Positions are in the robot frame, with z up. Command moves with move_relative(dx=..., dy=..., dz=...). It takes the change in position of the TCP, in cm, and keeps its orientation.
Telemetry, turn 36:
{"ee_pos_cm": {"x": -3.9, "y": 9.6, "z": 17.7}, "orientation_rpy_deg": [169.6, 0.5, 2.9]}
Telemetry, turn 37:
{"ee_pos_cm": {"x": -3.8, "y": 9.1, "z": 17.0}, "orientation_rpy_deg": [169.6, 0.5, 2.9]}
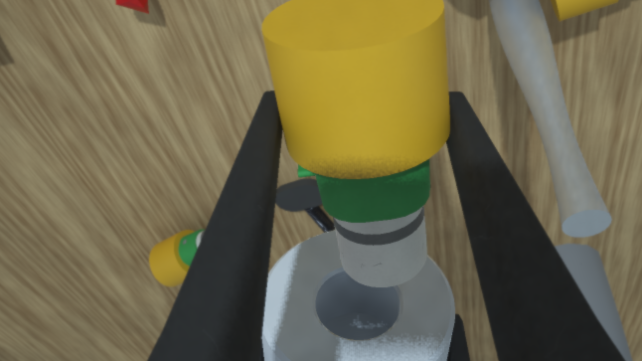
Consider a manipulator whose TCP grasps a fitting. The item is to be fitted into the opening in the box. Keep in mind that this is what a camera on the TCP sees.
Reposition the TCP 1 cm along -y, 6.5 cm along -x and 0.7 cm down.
move_relative(dx=-6.5, dy=-1.0, dz=-0.7)
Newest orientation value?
[169.6, 0.5, 2.9]
